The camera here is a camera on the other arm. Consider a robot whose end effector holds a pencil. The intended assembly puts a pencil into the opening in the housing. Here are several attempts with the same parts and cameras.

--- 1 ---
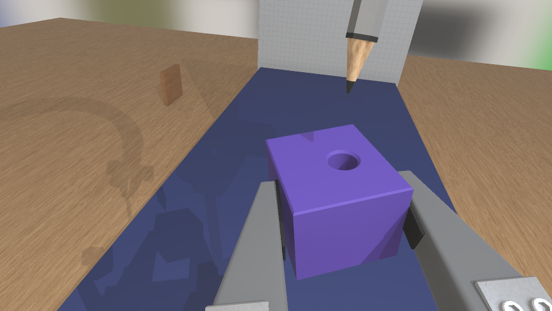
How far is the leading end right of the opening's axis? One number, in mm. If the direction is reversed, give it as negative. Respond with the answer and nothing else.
0.0
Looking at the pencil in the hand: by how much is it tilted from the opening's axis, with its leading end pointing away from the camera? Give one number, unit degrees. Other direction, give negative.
-15
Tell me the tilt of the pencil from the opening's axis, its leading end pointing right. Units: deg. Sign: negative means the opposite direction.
-10
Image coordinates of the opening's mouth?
[342, 159]
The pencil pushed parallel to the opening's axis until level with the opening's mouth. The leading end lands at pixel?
[343, 155]

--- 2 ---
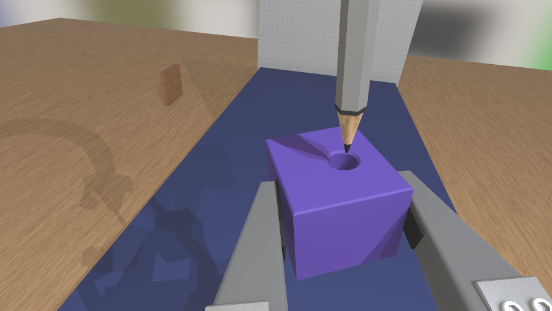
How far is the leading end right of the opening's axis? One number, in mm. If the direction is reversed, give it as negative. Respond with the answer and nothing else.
1.2
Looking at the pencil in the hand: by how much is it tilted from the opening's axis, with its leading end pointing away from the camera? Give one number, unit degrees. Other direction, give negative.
0
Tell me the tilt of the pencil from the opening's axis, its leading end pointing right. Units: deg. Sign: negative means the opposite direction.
0
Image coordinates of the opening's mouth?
[342, 159]
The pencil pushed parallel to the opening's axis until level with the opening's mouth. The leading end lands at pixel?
[345, 166]

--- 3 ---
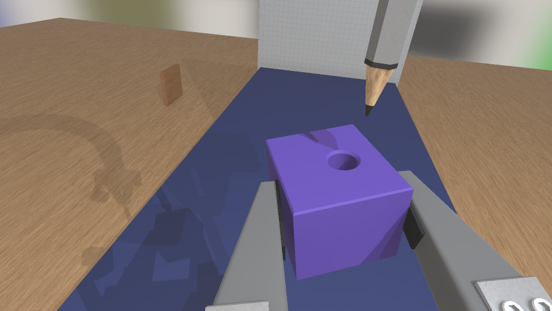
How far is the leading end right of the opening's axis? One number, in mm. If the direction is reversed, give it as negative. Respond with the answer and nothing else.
7.1
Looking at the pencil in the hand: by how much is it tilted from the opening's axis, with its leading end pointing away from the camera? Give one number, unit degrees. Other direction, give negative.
-6
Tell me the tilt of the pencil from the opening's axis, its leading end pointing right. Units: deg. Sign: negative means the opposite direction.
-8
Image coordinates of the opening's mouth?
[342, 159]
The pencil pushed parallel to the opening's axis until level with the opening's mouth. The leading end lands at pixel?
[361, 160]

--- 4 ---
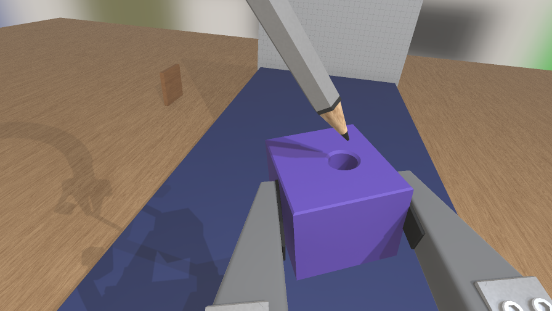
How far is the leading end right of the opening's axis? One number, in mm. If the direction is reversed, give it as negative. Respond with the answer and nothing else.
1.4
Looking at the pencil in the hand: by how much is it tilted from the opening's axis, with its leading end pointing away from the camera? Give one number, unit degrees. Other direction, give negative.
12
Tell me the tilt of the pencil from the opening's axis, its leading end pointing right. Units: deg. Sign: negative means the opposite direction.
26
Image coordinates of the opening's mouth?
[342, 159]
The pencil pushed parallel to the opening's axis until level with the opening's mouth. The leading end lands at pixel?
[346, 162]

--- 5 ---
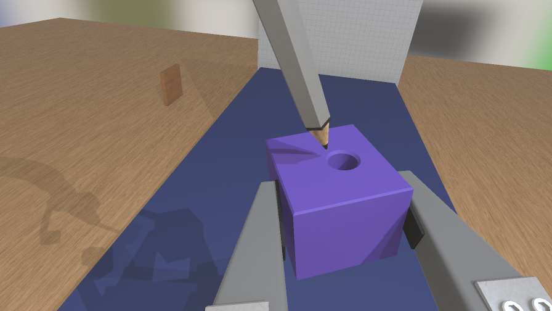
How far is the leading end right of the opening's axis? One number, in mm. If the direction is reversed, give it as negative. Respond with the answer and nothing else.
-6.6
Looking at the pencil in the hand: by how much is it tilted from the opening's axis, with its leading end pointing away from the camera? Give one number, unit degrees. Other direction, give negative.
22
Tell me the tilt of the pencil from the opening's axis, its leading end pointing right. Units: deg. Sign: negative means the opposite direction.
11
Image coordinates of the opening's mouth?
[342, 159]
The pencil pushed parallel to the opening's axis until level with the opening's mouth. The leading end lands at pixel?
[325, 158]

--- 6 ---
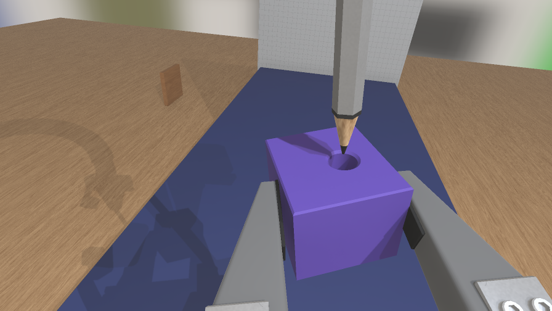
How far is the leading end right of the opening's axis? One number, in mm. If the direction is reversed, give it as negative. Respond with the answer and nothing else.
0.0
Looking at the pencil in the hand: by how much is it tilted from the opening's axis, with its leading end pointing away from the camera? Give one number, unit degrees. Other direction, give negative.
0
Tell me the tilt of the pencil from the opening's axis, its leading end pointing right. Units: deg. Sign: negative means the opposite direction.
0
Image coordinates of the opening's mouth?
[342, 159]
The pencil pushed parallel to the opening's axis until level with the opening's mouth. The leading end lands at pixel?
[342, 159]
